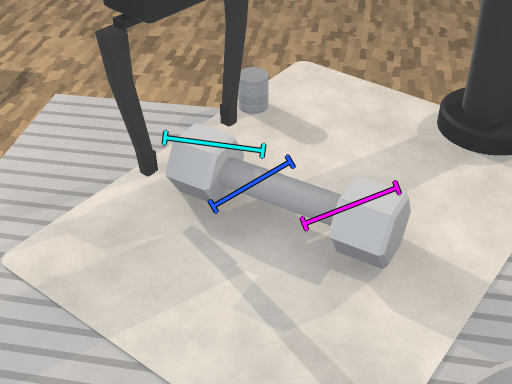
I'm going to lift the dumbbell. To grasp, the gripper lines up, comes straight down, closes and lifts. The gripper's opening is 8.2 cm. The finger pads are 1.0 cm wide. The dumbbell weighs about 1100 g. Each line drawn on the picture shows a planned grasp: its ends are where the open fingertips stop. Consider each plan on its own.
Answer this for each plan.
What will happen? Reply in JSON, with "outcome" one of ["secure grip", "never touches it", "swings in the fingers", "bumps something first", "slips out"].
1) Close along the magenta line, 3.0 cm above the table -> {"outcome": "slips out"}
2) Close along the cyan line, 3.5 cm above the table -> {"outcome": "slips out"}
